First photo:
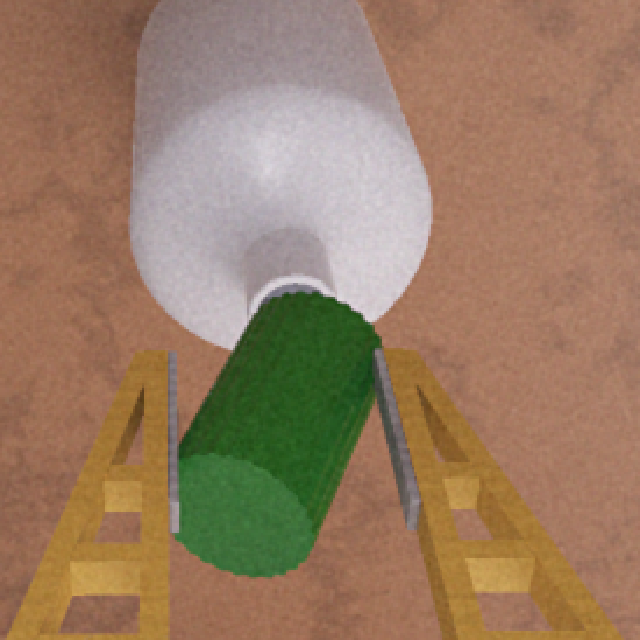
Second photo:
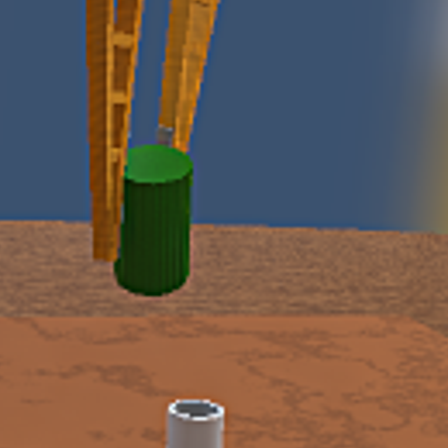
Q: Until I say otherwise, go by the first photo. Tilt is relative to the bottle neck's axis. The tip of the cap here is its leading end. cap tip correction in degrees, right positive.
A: -23
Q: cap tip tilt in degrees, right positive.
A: 23
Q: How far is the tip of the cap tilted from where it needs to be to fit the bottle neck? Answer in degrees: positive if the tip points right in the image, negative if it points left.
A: +23°
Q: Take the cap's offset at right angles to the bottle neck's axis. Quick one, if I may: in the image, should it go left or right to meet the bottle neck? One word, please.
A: left
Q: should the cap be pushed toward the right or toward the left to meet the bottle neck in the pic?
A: toward the left
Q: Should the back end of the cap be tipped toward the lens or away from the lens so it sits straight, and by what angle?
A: Toward the lens, 2°
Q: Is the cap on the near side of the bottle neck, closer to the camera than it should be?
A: Yes
